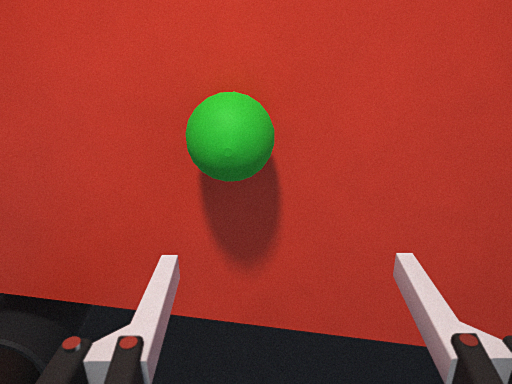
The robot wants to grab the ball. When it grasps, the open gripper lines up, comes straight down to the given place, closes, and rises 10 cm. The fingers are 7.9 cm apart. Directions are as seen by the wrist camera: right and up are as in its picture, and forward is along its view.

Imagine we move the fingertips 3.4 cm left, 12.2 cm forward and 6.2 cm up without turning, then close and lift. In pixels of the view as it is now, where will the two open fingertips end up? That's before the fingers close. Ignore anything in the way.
(159, 138) and (281, 137)

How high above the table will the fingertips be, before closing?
3.7 cm

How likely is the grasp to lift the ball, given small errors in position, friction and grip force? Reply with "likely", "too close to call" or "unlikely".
likely
